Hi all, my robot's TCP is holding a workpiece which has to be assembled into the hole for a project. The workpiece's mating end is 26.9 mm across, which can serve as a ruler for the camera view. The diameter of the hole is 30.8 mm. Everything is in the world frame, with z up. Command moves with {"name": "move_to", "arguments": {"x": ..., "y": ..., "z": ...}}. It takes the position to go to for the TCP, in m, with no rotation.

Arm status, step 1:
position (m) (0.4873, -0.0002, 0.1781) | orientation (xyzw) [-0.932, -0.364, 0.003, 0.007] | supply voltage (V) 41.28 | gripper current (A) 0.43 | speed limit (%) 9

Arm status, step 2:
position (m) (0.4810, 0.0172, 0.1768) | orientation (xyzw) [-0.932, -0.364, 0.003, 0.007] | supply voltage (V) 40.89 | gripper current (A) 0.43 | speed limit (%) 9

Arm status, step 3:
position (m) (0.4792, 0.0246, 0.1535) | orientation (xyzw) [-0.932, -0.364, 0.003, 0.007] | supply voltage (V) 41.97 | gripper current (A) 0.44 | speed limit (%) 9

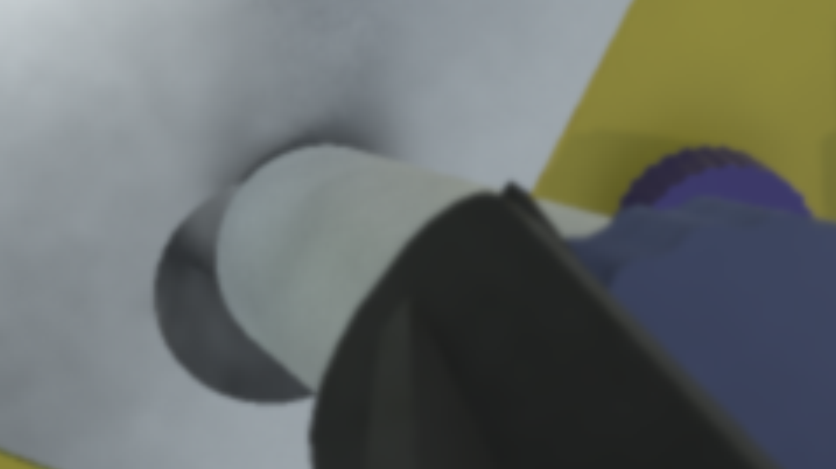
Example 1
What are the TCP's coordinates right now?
(0.4792, 0.0246, 0.1535)
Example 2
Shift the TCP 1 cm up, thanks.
{"name": "move_to", "arguments": {"x": 0.4792, "y": 0.0246, "z": 0.1635}}
